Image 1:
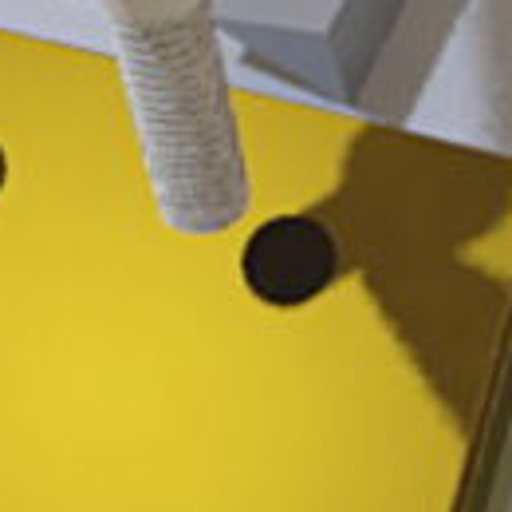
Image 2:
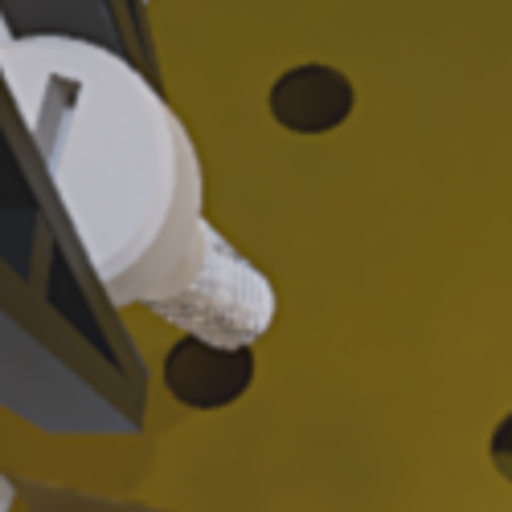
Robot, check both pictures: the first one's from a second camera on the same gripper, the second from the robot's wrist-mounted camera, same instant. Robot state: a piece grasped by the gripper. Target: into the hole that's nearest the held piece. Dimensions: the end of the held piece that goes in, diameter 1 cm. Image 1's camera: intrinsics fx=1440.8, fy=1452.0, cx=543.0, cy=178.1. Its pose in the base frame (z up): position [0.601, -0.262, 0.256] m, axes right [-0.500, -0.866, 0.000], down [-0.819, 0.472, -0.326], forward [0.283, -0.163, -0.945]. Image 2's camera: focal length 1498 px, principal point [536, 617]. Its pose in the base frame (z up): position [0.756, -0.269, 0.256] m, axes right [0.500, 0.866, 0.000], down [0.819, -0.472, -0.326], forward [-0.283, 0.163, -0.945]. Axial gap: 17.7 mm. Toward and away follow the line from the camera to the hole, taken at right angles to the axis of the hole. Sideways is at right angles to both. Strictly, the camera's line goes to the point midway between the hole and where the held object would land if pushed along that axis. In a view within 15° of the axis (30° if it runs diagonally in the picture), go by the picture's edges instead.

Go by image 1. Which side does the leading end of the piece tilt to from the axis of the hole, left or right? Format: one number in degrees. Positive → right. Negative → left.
-1

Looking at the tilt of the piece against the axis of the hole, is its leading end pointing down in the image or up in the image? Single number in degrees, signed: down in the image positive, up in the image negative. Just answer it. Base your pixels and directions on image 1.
+21

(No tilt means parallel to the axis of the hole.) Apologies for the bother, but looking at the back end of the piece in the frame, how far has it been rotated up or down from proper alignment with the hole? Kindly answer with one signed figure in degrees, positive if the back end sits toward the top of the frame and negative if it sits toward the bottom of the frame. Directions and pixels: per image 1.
+21°

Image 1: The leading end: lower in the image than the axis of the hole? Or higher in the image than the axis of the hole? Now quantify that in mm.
higher, 1.5 mm
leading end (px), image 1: [206, 201]
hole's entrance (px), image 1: [288, 259]
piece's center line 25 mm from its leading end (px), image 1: [164, 34]
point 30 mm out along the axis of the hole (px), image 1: [238, 177]
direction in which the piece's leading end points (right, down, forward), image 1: [-0.02, 0.65, 0.76]
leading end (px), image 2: [229, 305]
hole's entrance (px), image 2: [209, 368]
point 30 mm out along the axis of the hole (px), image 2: [150, 232]
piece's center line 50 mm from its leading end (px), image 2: [89, 198]
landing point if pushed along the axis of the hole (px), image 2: [257, 379]
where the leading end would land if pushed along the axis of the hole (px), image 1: [238, 247]

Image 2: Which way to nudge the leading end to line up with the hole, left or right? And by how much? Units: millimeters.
left, 5.1 mm

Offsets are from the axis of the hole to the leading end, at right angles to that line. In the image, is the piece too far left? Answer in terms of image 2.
No

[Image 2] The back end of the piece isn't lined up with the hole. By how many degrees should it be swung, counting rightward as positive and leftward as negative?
+9°

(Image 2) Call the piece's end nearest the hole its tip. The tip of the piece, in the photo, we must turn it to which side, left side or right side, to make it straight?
left
